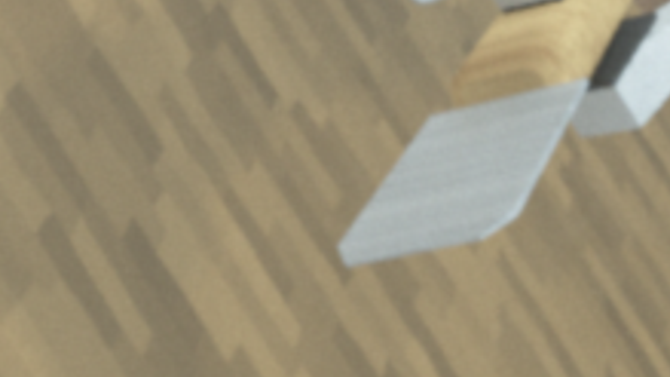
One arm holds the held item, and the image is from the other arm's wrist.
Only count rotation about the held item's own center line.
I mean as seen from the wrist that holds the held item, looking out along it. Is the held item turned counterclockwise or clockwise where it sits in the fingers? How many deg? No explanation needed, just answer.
3 deg counterclockwise
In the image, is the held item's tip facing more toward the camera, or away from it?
toward
